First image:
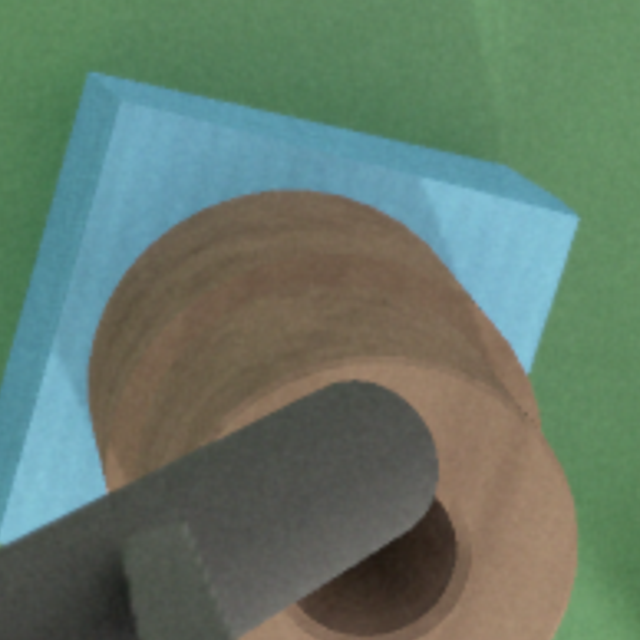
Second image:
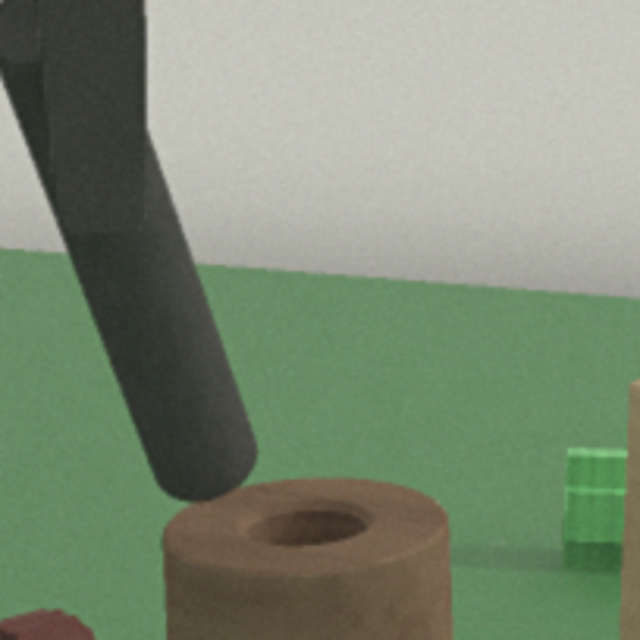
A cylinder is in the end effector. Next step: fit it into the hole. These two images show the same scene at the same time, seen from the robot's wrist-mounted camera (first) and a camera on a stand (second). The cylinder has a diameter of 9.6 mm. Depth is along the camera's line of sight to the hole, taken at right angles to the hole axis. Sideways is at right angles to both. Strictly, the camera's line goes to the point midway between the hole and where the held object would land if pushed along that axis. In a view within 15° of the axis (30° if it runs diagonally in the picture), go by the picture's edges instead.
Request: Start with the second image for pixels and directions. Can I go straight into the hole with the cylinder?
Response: Not yet. Tilt the cylinder's back end 11° right and 32° farther from the camera, pivoting on its tip. Shift the cylinder 8.7 mm right. Then slide it straight in.
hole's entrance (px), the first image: (370, 558)
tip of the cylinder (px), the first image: (361, 460)
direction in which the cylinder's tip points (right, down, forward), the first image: [0.54, -0.17, 0.82]
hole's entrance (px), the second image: (305, 522)
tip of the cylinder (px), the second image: (205, 459)
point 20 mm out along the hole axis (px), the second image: (296, 306)
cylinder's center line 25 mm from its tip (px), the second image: (137, 274)
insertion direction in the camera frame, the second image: [0.03, 0.98, 0.17]
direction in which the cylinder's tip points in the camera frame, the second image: [0.14, 0.72, 0.68]
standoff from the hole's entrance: 6.4 mm
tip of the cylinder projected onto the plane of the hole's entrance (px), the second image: (208, 527)
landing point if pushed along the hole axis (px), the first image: (343, 427)
